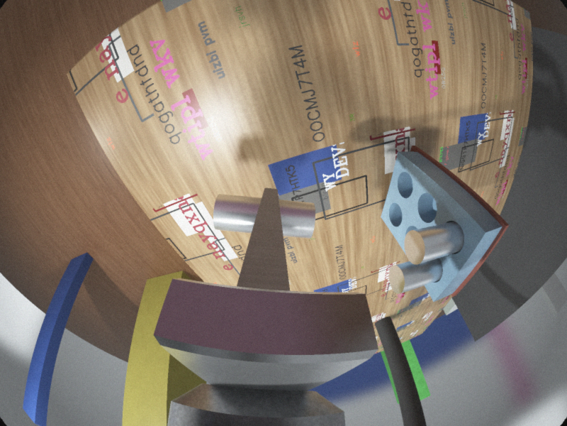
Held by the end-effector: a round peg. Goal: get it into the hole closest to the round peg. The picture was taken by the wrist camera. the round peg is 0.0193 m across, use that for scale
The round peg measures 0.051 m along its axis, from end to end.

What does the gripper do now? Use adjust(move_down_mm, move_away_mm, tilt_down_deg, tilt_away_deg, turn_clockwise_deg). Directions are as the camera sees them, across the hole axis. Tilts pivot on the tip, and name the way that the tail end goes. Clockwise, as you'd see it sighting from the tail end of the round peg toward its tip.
adjust(1.3, 6.2, 12, 0, 0)
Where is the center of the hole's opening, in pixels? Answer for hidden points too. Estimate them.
(426, 208)
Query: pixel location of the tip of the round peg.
(311, 220)
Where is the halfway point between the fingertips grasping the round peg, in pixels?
(269, 208)
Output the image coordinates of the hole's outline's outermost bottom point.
(428, 223)
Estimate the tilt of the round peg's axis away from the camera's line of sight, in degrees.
78
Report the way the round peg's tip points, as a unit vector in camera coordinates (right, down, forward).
[0.99, 0.10, 0.07]
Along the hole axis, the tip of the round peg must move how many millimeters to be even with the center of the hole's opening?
87 mm
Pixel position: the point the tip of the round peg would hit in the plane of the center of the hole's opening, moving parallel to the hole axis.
(432, 205)
